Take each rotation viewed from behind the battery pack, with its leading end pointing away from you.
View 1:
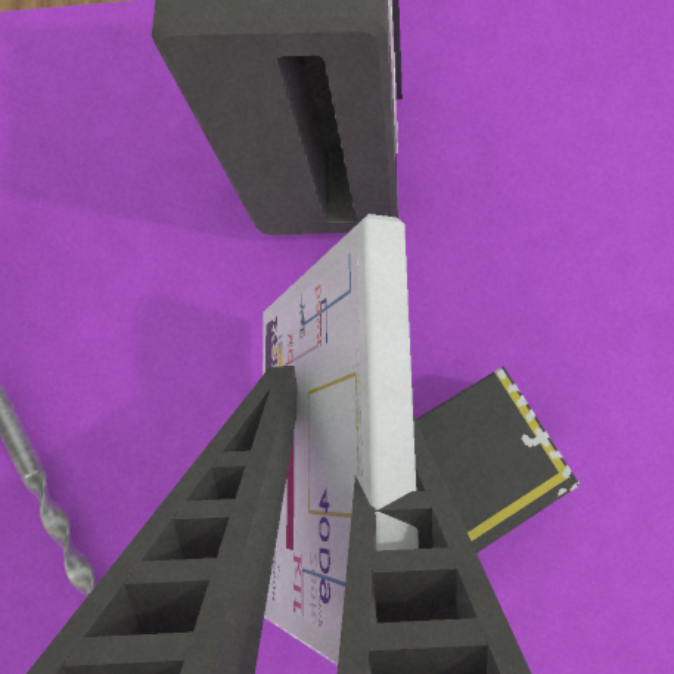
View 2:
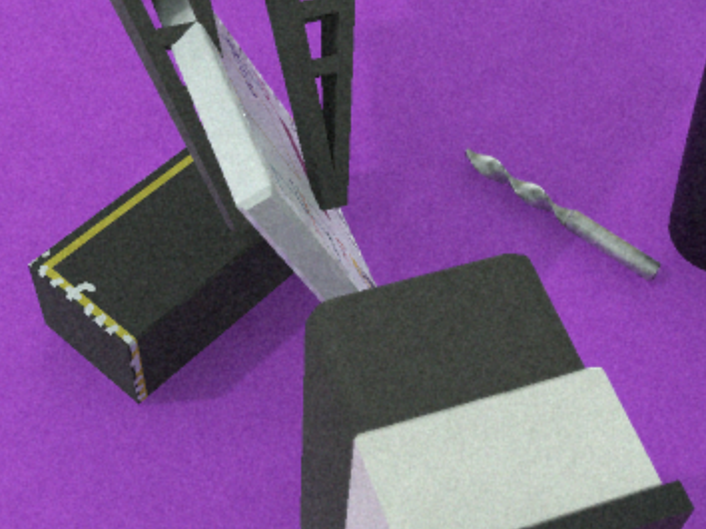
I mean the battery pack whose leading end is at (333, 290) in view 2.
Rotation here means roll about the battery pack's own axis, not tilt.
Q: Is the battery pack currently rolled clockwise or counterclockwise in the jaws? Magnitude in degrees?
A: 25.4 deg clockwise
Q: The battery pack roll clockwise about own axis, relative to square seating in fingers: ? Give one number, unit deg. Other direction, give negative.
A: 25.4
